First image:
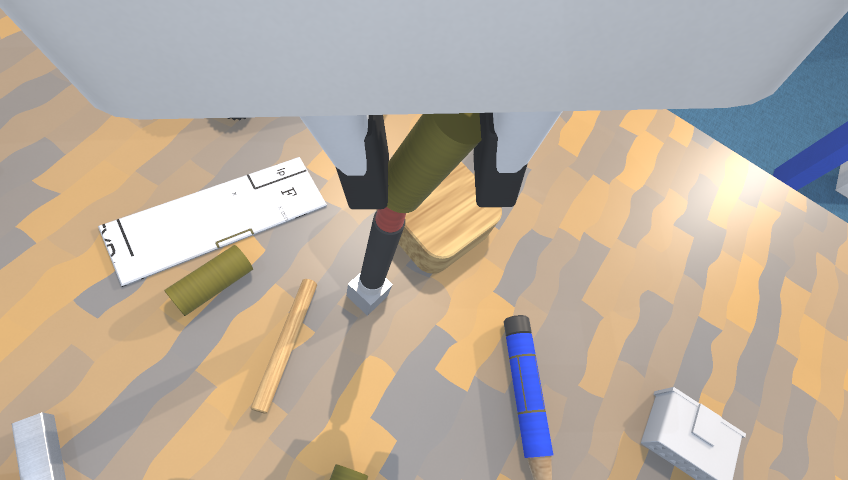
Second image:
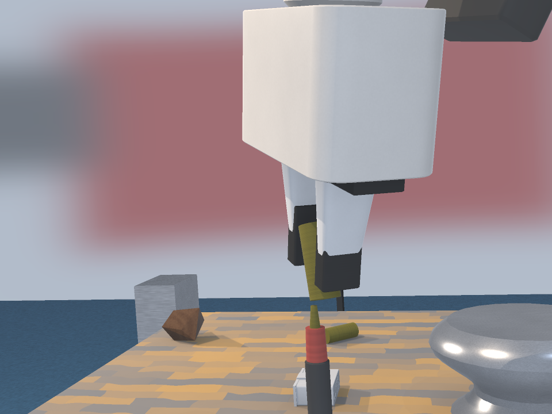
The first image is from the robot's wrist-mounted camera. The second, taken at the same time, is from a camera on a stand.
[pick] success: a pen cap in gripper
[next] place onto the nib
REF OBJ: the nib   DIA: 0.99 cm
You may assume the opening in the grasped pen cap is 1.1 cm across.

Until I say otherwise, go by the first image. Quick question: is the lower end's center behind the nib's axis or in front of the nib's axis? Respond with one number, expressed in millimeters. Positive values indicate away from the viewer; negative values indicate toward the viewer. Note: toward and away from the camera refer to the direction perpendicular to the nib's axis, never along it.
-5.7
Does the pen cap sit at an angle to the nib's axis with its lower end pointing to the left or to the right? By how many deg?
14 deg left
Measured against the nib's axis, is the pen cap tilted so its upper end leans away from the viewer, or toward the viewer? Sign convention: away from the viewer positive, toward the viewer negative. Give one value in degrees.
4
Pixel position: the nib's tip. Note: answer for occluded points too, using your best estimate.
[401, 180]
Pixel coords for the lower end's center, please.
[398, 191]
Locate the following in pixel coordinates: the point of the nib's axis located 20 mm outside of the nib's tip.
[413, 139]
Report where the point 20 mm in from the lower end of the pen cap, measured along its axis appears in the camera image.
[429, 153]
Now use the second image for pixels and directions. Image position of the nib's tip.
[313, 305]
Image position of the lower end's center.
[325, 298]
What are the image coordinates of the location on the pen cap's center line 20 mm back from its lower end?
[318, 256]
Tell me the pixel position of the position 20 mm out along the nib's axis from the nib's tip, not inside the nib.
[311, 262]
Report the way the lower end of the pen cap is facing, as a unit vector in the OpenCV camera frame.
[0.15, 0.97, -0.18]
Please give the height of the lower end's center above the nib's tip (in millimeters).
2.6
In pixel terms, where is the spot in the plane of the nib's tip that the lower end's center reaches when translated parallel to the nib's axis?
[326, 304]
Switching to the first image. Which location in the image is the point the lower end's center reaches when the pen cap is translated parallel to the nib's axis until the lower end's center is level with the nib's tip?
[397, 195]
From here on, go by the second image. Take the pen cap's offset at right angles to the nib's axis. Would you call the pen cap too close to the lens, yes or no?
No
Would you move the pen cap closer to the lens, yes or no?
Yes
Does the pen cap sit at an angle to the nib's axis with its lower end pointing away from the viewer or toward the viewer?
toward
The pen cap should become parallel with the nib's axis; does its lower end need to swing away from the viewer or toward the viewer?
away
